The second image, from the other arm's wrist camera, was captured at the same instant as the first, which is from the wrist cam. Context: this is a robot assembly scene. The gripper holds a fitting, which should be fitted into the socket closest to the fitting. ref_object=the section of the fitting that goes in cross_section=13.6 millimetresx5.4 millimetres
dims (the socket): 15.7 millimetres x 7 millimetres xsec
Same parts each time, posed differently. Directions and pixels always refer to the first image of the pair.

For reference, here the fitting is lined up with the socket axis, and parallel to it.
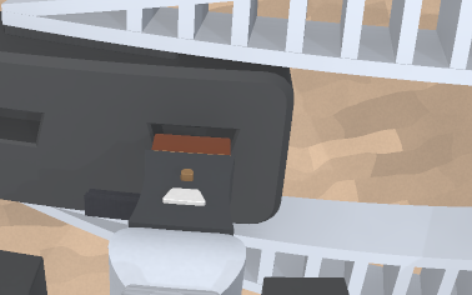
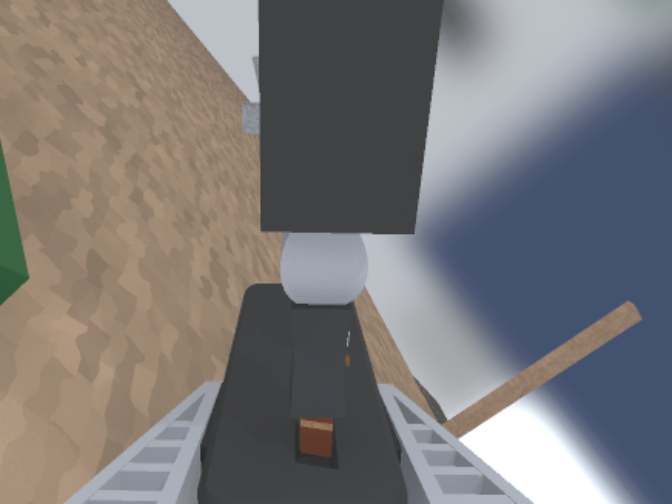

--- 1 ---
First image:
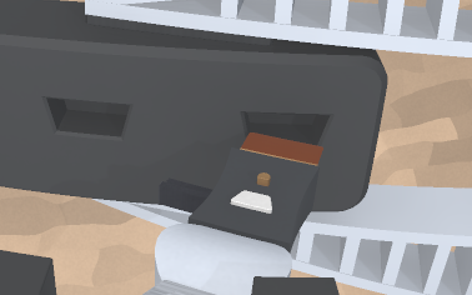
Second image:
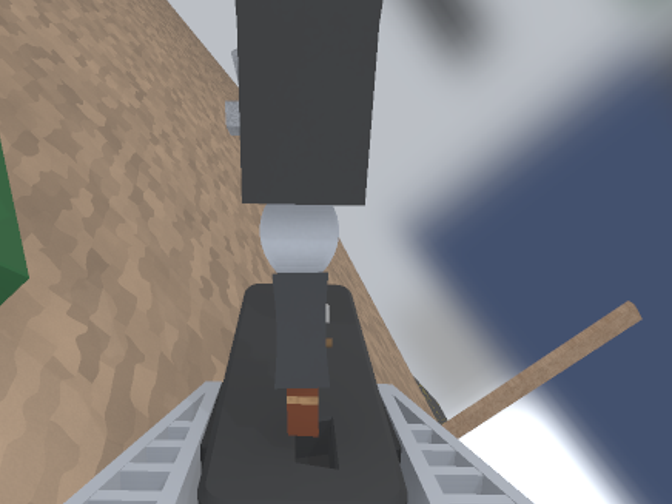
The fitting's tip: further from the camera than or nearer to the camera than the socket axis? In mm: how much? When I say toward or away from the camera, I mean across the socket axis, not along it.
further, 2.1 mm

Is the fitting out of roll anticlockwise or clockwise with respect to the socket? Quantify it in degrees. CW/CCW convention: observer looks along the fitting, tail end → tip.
0 deg

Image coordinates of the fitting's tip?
(285, 151)

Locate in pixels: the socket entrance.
(285, 132)

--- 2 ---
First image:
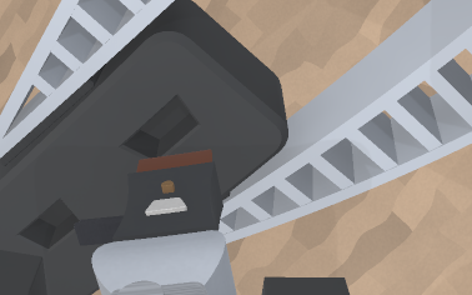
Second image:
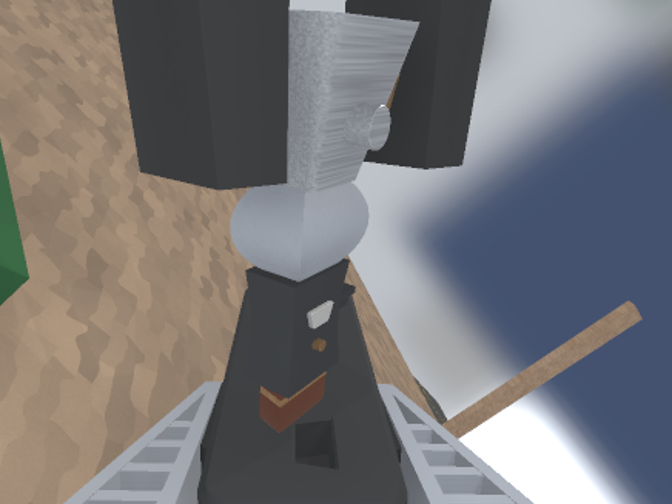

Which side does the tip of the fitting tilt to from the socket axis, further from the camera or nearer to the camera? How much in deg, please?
further, 5 deg

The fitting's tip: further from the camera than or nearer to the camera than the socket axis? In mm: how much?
further, 2.6 mm

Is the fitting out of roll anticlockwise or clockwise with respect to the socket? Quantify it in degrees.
clockwise, 36 deg

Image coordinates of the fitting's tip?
(178, 166)

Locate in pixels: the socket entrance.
(162, 133)
